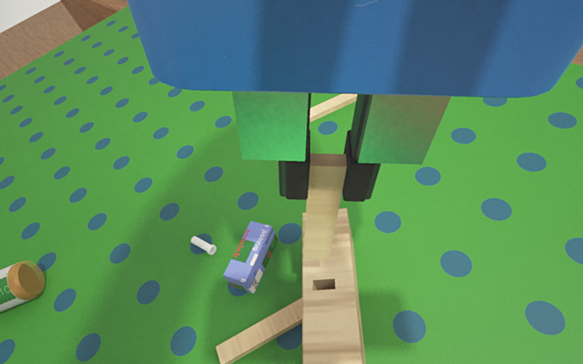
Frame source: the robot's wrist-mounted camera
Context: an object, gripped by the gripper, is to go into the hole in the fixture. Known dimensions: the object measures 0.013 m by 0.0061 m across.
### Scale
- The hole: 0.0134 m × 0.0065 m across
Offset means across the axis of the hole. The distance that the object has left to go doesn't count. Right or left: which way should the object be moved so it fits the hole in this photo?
left

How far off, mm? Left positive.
-2.1 mm

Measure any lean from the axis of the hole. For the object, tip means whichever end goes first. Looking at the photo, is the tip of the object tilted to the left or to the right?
To the left.

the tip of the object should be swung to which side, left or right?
right

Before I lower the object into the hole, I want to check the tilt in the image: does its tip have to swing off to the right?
Yes
